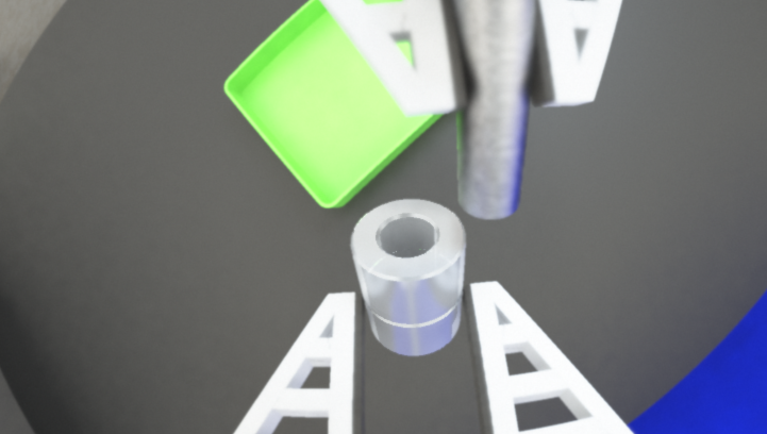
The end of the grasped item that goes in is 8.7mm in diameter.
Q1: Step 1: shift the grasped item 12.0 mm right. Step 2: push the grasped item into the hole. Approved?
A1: No. That move goes the wrong way. Move the grasped item 12.0 mm left. Then slide it straight in.

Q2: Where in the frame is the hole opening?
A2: (407, 234)

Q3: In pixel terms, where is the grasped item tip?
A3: (488, 202)

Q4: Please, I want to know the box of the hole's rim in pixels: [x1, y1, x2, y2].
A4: [378, 215, 436, 255]

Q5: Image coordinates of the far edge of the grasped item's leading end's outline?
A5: (486, 187)

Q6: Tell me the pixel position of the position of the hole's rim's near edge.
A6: (405, 255)

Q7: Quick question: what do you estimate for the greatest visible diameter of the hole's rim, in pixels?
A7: 58 px

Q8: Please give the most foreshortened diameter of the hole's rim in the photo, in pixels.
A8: 41 px

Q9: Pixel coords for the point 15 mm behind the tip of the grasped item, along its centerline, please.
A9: (493, 106)

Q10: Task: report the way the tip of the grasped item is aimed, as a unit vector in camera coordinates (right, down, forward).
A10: [0.11, 0.74, 0.67]

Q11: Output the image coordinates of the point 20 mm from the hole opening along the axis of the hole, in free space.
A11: (396, 116)

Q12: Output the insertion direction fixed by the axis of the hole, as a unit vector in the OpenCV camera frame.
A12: [0.08, 0.74, 0.67]

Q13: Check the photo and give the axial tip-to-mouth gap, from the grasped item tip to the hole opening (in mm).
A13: 6.4 mm

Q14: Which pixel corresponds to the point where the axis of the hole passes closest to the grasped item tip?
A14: (404, 202)

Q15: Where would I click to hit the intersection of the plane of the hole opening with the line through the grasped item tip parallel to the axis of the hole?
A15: (485, 234)
